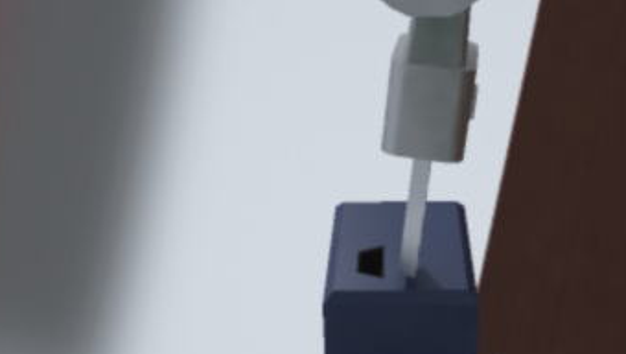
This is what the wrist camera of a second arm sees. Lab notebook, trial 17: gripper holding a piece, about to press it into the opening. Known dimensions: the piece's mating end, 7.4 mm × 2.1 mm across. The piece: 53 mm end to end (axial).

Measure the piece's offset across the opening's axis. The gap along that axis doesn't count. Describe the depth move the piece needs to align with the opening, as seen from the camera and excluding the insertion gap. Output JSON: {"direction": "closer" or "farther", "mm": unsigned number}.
{"direction": "farther", "mm": 3.5}
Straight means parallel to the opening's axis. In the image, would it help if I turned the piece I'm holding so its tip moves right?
Yes
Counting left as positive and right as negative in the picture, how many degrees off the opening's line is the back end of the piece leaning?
-7°
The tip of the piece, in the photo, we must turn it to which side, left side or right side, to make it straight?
right
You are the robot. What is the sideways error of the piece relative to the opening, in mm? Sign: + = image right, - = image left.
+4.7 mm
